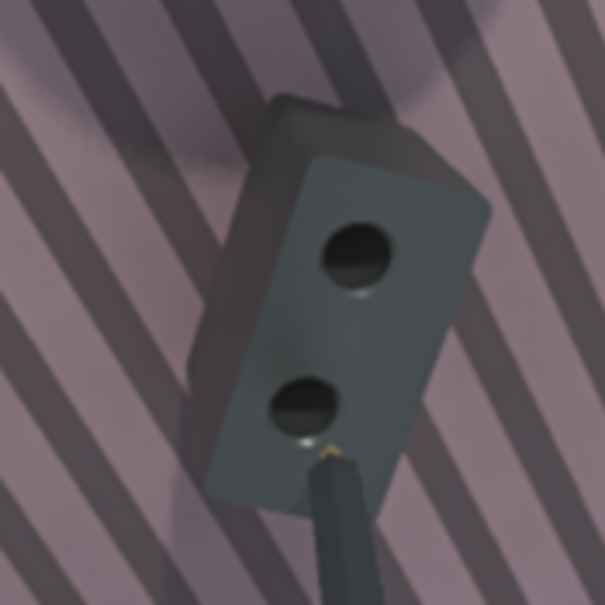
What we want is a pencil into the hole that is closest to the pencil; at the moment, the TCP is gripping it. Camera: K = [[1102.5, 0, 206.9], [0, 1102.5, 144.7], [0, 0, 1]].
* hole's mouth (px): (305,411)
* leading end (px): (329,446)
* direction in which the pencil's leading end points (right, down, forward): [0.04, -0.16, 0.99]
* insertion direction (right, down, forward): [-0.09, -0.27, 0.96]
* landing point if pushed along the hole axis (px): (327,440)

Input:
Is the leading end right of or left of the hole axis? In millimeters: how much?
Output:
2 mm right

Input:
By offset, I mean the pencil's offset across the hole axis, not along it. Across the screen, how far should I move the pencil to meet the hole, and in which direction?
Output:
2 mm to the left

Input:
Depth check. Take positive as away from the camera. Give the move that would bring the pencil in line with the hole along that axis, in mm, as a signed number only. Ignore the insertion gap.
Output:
-7

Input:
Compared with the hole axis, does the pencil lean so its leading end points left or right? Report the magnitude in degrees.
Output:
5 degrees right

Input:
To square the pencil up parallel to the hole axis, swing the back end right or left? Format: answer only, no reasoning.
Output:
right

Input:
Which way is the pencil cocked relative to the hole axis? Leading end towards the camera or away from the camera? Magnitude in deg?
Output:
9 degrees away
